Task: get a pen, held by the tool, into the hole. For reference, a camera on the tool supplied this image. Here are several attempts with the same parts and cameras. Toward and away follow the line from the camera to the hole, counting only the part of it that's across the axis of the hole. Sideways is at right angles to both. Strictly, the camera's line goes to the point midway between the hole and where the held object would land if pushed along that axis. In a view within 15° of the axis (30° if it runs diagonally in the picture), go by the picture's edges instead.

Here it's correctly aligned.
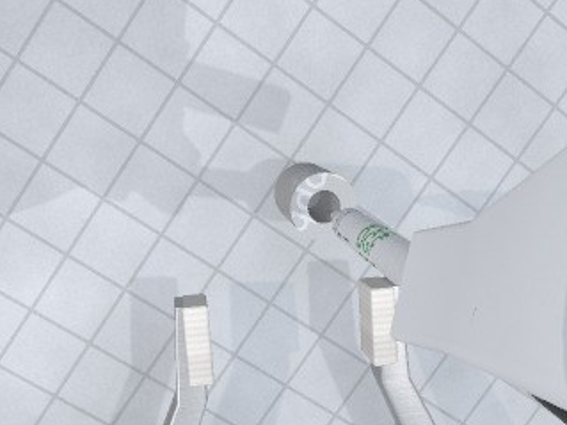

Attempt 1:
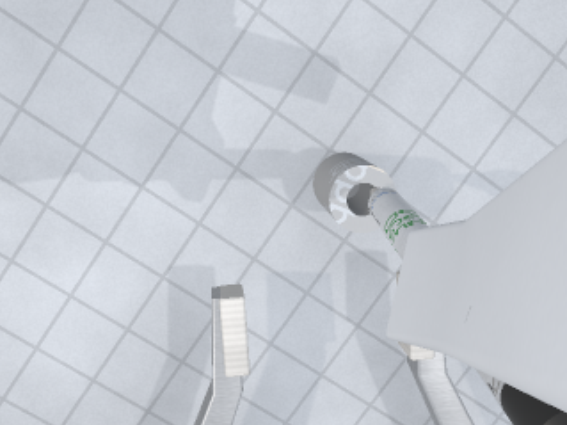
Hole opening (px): (363, 199)
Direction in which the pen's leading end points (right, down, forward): [-0.03, -0.30, 0.95]

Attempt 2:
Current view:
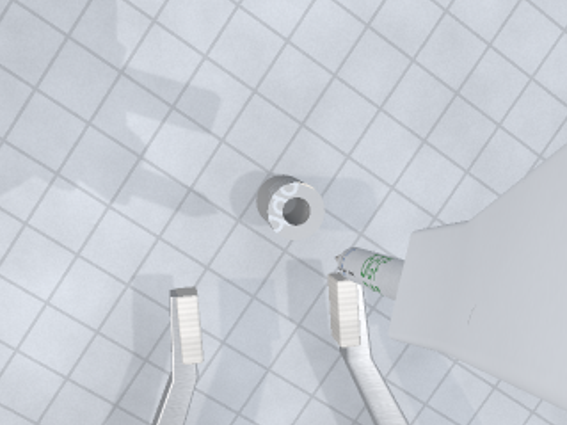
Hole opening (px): (296, 211)
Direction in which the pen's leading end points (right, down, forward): [-0.13, -0.09, 0.99]

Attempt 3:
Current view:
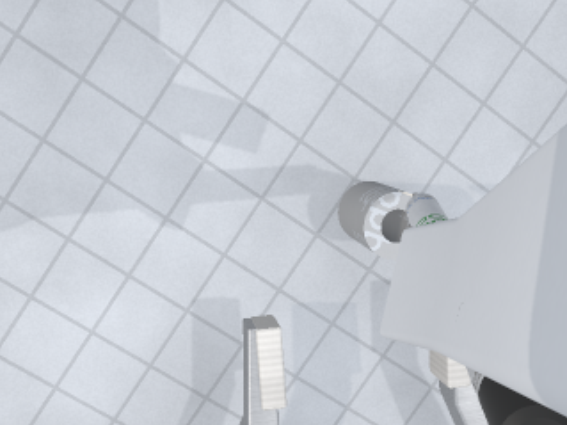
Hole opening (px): (397, 226)
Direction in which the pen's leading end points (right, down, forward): [0.08, -0.29, 0.95]

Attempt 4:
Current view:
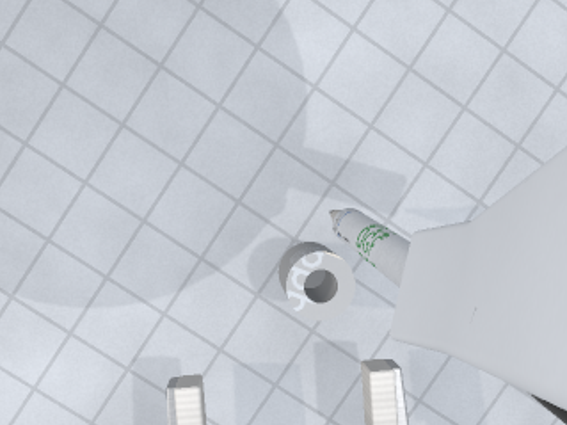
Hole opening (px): (320, 286)
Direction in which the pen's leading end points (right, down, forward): [-0.15, -0.23, 0.96]

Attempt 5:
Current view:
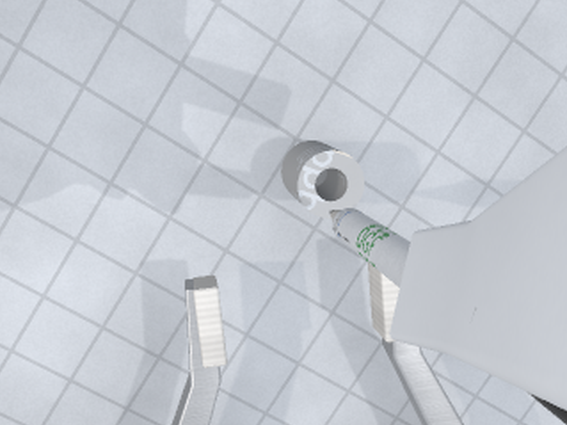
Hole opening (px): (331, 184)
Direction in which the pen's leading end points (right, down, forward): [-0.15, -0.23, 0.96]

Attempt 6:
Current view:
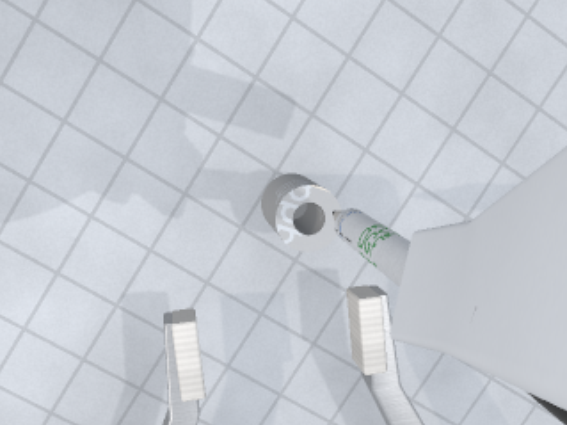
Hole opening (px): (309, 218)
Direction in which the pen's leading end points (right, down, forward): [-0.14, -0.23, 0.96]

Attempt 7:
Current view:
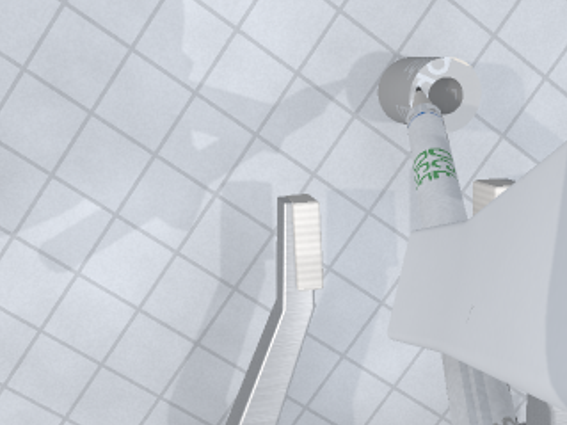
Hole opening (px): (445, 95)
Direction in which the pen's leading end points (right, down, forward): [0.08, -0.58, 0.81]
